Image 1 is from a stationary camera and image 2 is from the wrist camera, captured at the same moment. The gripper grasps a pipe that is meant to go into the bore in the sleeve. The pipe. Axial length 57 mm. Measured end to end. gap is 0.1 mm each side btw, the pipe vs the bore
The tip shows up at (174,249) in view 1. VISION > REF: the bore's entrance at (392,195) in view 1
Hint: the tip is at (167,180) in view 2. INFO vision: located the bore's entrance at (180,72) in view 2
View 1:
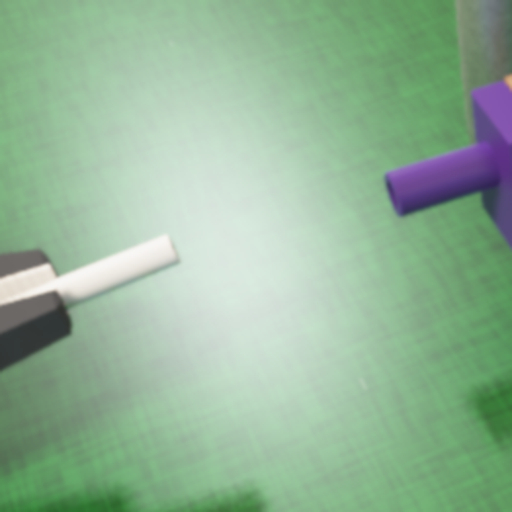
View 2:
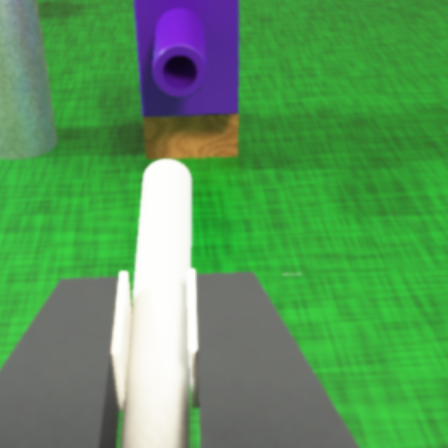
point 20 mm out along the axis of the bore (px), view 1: (323,217)
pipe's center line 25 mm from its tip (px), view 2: (162,280)
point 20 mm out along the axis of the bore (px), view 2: (180,105)
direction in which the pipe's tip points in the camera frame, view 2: [-0.01, -0.68, 0.73]
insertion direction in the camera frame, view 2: [-0.03, -0.59, 0.81]
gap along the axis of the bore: 60 mm
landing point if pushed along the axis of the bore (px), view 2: (170,60)
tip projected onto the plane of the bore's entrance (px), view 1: (388,182)

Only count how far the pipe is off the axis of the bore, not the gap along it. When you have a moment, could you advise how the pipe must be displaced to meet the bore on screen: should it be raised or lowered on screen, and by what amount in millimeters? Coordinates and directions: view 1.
Lowered, 3 mm

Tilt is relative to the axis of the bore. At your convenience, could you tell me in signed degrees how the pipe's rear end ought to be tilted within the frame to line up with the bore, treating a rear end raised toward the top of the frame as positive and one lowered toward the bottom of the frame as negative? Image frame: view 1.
+5°

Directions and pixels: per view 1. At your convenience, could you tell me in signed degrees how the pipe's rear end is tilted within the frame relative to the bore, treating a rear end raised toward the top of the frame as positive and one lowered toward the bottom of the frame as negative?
-5°

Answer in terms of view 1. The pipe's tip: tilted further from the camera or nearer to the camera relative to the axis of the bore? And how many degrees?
nearer, 5 degrees

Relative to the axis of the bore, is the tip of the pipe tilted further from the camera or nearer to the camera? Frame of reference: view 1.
nearer

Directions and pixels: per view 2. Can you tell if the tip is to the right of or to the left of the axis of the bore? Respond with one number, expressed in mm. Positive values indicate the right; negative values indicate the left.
-2

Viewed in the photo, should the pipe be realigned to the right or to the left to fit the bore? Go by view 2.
Right
